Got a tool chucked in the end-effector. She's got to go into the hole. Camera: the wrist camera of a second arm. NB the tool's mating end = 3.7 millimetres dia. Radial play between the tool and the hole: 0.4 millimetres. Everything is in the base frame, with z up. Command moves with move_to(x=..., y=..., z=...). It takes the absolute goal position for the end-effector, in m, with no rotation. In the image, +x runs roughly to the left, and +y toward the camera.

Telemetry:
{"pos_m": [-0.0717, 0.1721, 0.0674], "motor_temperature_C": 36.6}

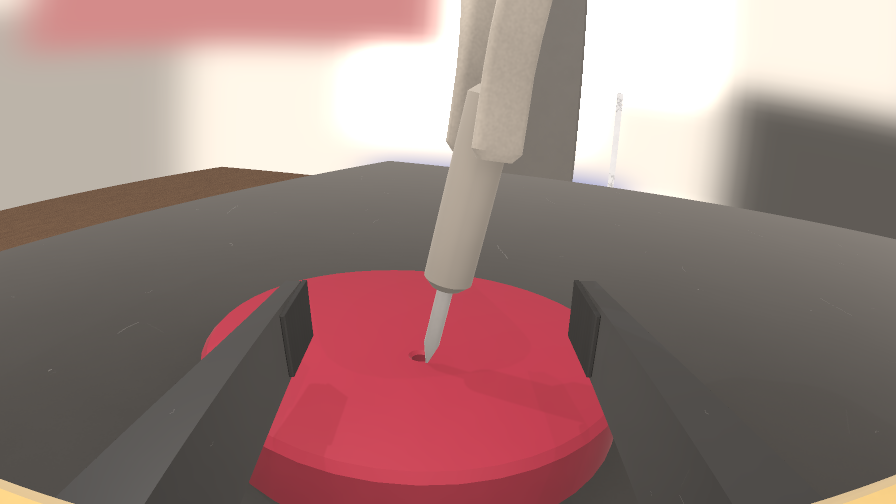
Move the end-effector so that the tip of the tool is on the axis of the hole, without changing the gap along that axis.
move_to(x=-0.0698, y=0.1684, z=0.0674)

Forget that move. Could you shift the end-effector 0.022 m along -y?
move_to(x=-0.0717, y=0.1501, z=0.0674)
